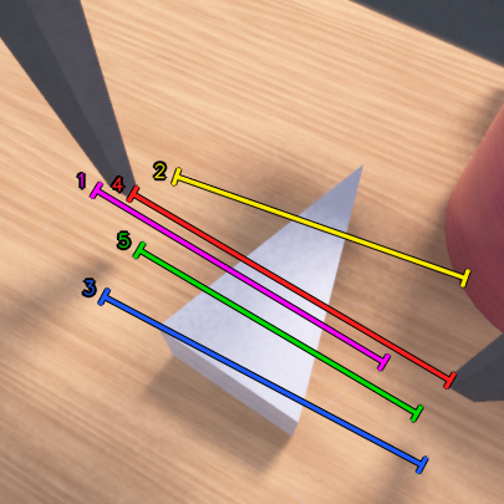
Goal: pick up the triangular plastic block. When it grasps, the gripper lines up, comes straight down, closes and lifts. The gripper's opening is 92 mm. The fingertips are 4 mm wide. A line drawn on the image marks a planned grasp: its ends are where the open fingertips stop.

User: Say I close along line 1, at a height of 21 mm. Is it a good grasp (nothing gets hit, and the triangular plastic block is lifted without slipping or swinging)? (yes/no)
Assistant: yes
